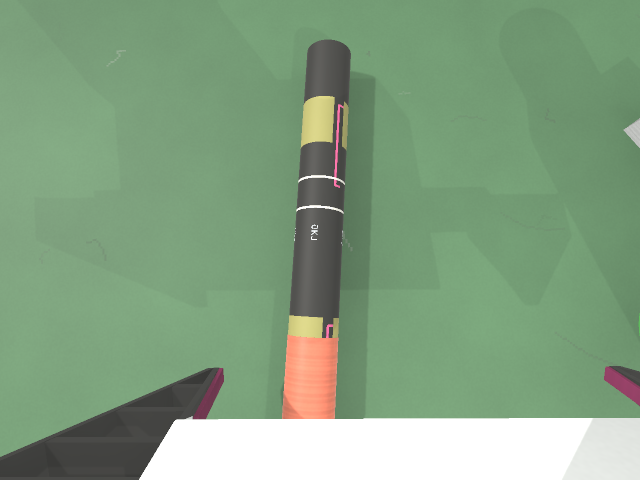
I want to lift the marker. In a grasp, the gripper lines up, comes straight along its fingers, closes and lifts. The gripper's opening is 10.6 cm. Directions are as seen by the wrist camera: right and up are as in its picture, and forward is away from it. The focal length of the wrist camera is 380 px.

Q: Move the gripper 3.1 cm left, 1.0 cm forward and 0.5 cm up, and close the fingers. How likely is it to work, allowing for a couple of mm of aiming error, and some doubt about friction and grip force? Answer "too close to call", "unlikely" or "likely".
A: too close to call

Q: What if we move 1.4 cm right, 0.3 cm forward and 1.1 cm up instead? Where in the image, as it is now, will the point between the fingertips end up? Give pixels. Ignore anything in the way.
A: [458, 329]
